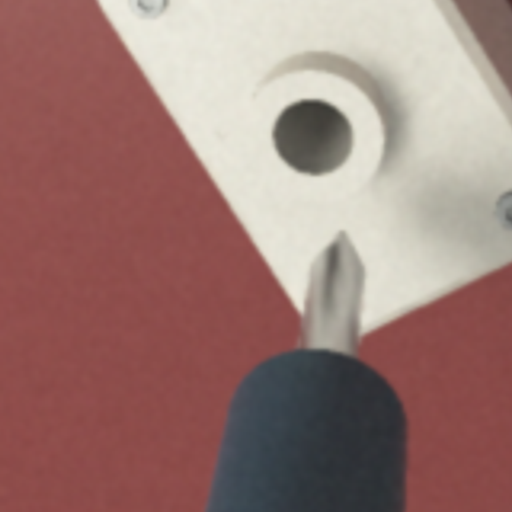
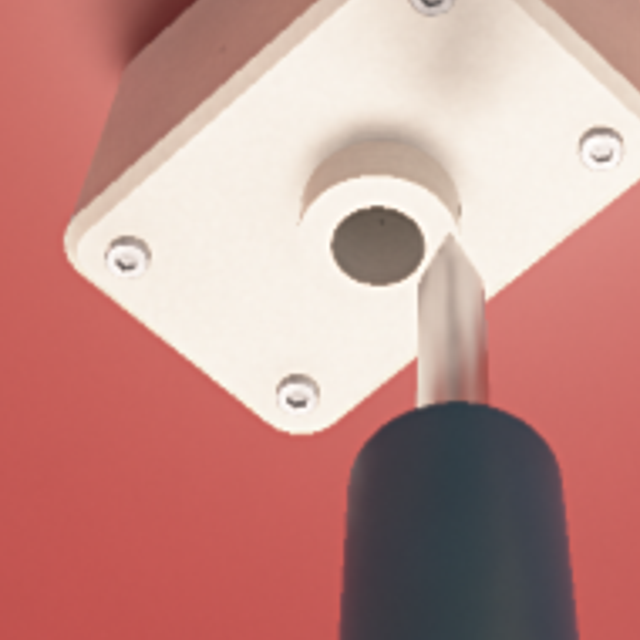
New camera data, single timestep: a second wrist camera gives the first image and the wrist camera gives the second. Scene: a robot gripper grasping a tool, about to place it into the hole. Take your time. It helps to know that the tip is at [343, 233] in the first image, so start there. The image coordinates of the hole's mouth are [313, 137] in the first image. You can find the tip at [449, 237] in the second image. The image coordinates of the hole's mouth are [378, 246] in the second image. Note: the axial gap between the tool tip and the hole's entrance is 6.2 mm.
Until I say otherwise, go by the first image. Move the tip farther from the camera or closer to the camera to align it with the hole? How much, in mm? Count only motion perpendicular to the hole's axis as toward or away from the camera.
closer, 6 mm
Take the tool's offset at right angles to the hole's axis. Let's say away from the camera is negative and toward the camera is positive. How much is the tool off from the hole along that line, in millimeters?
-6 mm
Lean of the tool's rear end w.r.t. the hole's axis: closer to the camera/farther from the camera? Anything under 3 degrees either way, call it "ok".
ok
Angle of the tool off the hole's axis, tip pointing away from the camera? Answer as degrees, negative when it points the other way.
-1
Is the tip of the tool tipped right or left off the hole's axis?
left
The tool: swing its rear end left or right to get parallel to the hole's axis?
left
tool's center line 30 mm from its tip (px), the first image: [318, 415]
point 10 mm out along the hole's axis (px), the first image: [300, 178]
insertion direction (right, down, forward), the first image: [0.15, -0.24, 0.96]
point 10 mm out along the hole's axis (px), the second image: [372, 316]
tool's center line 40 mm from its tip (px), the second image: [457, 579]
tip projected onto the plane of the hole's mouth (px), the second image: [450, 195]
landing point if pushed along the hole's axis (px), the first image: [349, 205]
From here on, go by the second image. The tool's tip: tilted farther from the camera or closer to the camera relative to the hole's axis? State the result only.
farther
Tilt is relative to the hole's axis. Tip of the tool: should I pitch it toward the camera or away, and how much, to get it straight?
Toward, 3°
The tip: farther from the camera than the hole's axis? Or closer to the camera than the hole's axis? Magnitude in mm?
closer, 5 mm
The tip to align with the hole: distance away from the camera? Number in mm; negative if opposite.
5
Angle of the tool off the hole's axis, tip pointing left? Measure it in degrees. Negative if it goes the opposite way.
1
